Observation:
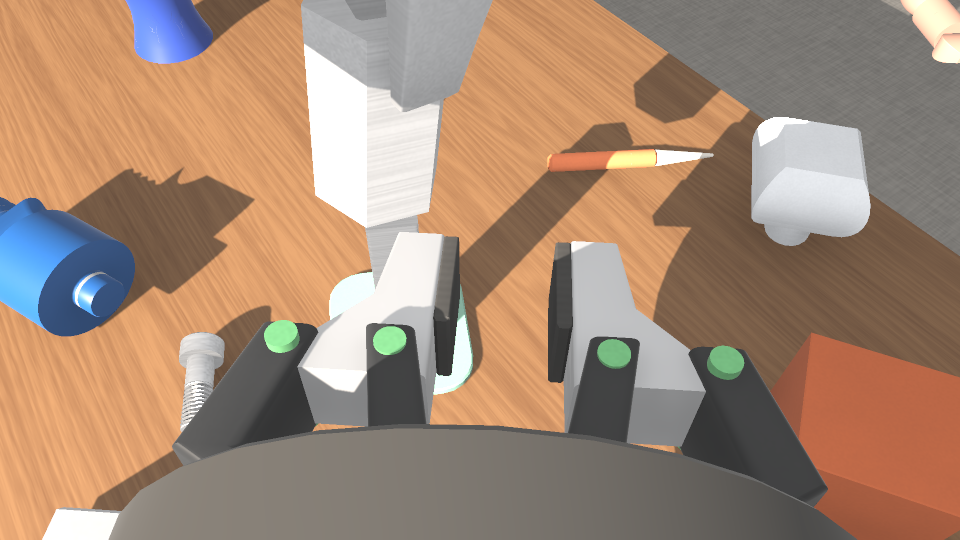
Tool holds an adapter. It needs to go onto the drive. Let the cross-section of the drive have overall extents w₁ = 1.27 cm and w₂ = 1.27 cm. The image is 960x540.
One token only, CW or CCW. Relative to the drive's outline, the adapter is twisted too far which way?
CCW
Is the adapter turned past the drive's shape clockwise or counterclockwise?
counterclockwise
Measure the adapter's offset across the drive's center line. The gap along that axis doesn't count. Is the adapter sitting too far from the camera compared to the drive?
No
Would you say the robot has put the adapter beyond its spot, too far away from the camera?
No
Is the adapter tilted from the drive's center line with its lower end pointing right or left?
left
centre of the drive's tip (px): (389, 208)
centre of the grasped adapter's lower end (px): (377, 181)
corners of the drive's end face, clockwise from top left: (362, 192), (413, 187), (418, 225), (365, 230)
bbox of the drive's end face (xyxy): [362, 187, 418, 230]
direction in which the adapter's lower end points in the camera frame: [-0.12, 0.62, 0.78]
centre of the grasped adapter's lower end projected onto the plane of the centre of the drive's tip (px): (384, 234)
